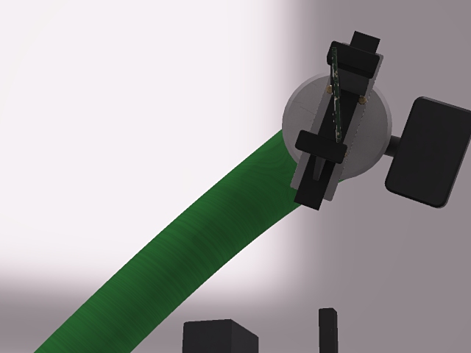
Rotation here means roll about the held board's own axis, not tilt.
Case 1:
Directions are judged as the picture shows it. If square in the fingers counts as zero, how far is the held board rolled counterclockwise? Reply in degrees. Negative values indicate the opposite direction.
23
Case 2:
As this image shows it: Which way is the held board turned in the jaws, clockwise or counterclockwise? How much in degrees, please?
Counterclockwise, 23 deg
